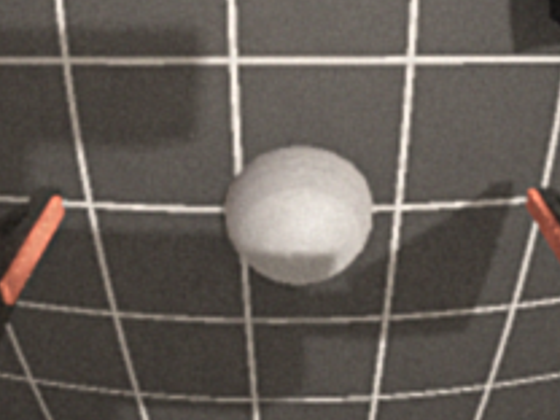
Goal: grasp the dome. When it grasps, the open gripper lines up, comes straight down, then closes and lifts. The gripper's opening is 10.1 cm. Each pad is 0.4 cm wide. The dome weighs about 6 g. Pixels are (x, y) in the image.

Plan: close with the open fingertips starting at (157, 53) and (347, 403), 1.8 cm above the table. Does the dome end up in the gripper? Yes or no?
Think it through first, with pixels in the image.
Way in: clear.
Between the pads: nothing. They close 0.2 cm short of it.
Answer: No
